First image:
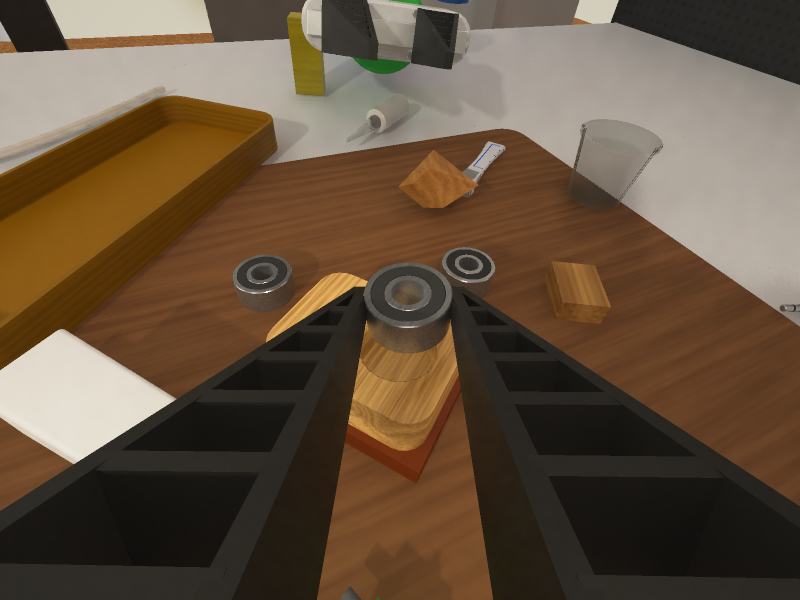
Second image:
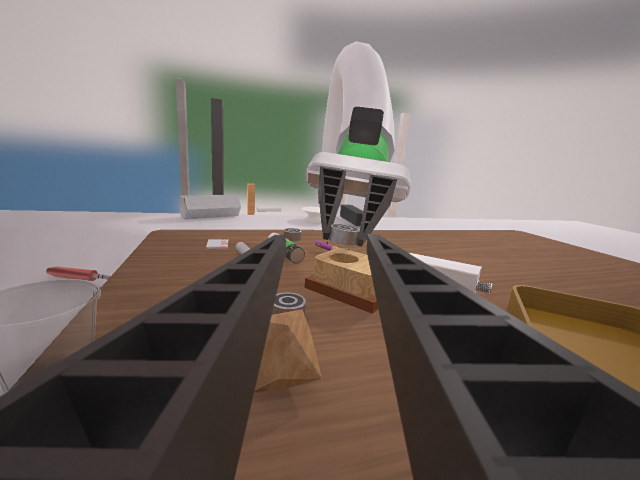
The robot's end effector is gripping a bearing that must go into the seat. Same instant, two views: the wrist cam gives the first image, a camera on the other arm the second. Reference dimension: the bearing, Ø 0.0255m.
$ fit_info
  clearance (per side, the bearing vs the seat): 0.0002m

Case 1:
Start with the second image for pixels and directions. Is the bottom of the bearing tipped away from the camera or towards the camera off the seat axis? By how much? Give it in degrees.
Towards, 1°
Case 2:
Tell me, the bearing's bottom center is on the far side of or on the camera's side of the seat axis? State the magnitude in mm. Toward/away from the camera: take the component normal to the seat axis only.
Far side, 0.4 mm
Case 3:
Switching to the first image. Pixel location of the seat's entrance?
x=398, y=346
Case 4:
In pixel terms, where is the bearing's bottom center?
x=408, y=319
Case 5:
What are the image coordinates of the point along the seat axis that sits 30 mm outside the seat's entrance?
x=404, y=283
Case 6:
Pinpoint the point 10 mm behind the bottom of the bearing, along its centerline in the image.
x=408, y=297
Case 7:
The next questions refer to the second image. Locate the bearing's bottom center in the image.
x=342, y=241
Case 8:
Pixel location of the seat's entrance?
x=343, y=257
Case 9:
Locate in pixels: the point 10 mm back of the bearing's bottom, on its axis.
x=344, y=230
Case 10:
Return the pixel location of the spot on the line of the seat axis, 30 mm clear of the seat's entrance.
x=347, y=224
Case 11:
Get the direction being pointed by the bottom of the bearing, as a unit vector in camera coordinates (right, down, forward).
[-0.16, 0.96, 0.25]
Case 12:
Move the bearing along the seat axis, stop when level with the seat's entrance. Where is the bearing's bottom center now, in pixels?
x=341, y=257
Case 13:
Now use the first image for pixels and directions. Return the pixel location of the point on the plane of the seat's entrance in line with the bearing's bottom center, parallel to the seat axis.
x=405, y=347
